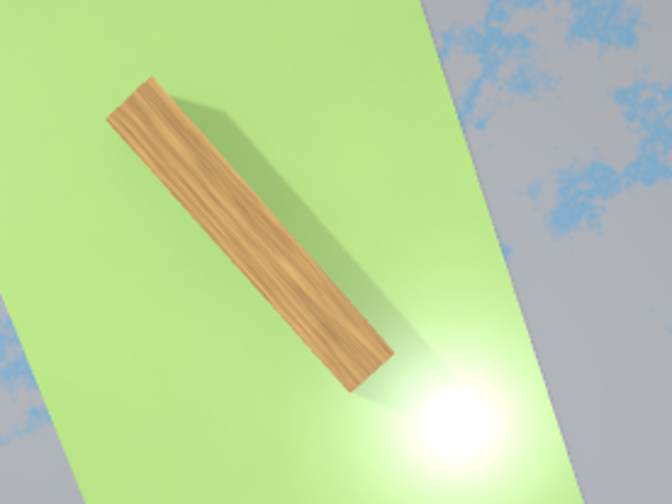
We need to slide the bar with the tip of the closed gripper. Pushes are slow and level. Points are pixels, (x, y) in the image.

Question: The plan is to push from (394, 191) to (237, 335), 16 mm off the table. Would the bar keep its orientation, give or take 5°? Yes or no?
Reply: No
